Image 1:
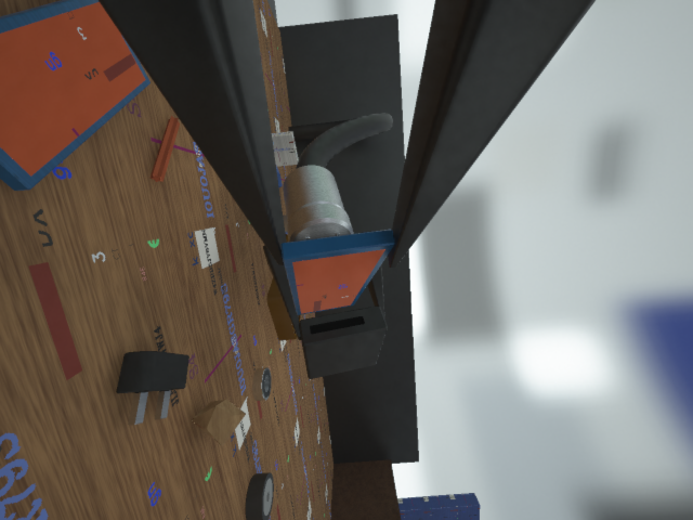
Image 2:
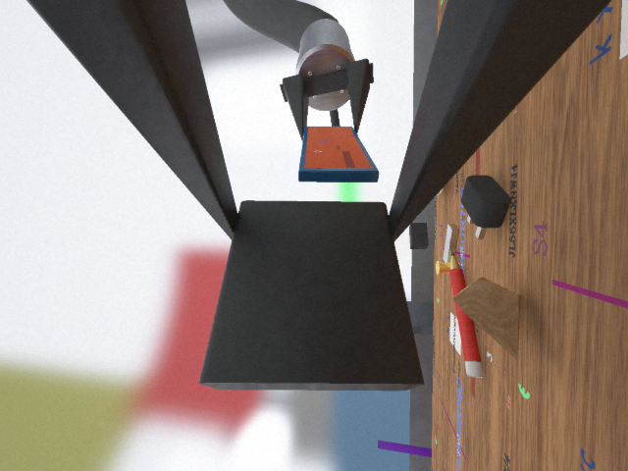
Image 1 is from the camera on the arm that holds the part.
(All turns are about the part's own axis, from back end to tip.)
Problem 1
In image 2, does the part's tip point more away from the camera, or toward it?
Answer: toward

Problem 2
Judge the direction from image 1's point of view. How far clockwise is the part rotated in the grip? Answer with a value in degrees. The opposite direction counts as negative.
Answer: -11.7
